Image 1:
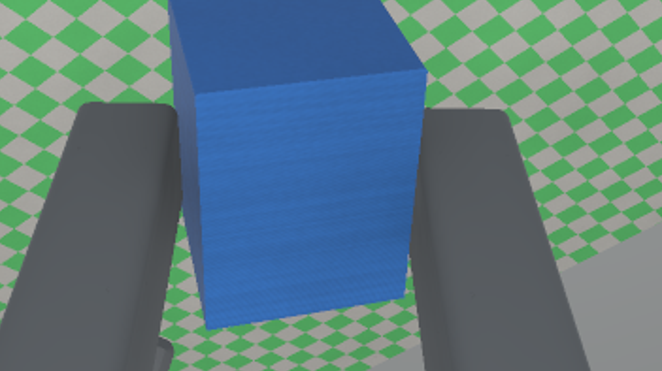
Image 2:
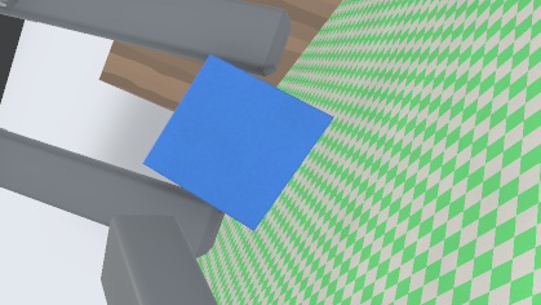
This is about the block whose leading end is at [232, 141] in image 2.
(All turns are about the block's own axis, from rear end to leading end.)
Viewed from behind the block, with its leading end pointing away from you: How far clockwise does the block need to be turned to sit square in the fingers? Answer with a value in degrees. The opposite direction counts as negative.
14
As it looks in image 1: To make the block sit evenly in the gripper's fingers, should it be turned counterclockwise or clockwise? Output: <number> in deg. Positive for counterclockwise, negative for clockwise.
-14
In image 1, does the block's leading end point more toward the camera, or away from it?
away
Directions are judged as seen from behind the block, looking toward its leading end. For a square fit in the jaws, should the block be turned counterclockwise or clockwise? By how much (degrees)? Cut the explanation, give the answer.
clockwise, 14°
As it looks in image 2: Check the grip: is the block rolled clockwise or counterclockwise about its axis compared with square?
clockwise
